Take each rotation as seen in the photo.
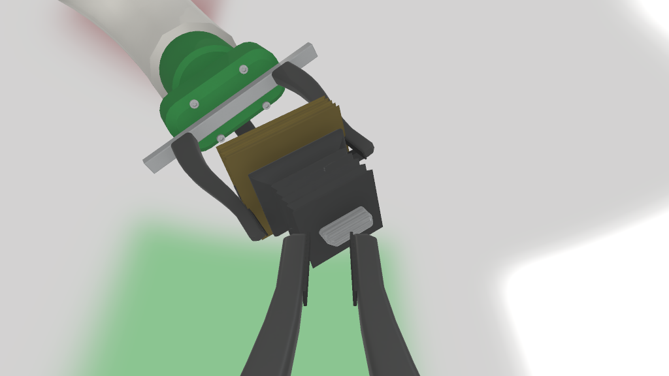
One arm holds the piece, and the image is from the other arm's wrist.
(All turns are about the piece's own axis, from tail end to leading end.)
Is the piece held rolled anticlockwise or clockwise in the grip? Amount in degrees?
Clockwise, 12°
